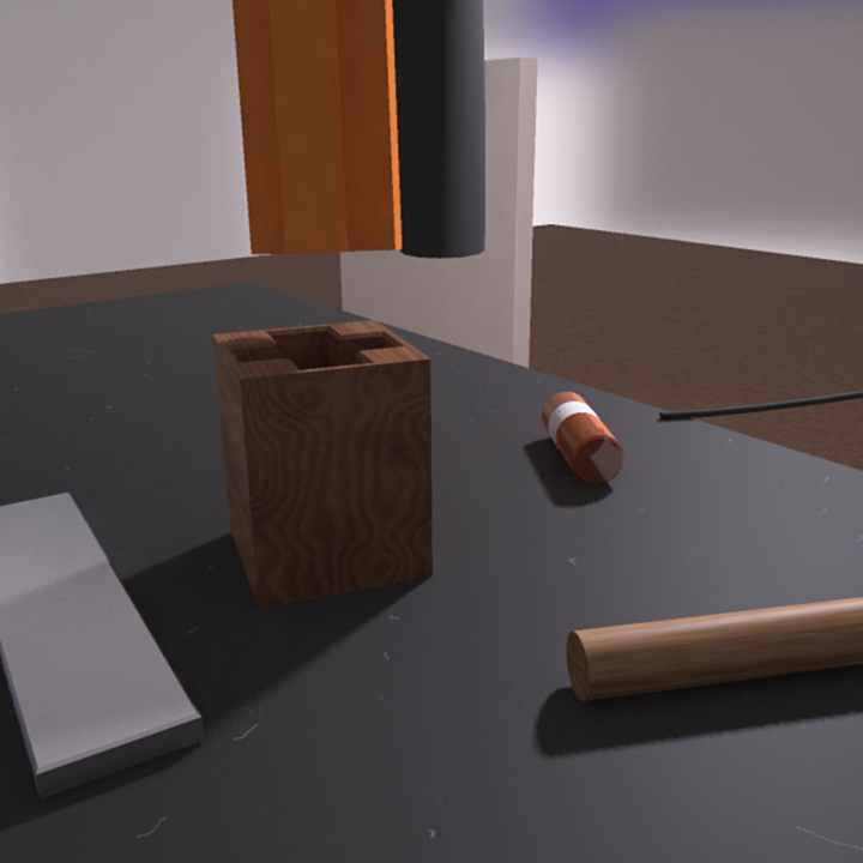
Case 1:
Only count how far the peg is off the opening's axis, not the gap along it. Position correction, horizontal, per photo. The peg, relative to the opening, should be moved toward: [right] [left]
Left
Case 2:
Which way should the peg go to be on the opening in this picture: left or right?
left
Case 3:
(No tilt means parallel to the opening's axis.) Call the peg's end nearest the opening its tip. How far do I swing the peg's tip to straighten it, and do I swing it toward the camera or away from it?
7.6°, away from the camera
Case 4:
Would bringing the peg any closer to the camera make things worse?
No
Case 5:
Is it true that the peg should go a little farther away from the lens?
No
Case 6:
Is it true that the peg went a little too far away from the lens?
Yes
